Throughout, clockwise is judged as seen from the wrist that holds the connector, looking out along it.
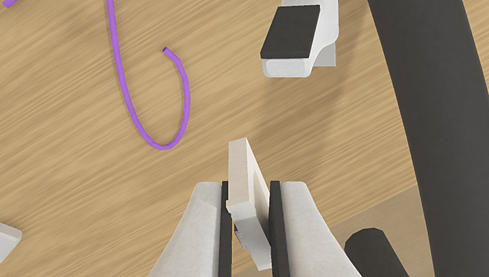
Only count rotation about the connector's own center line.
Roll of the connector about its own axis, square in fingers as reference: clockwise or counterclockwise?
Counterclockwise
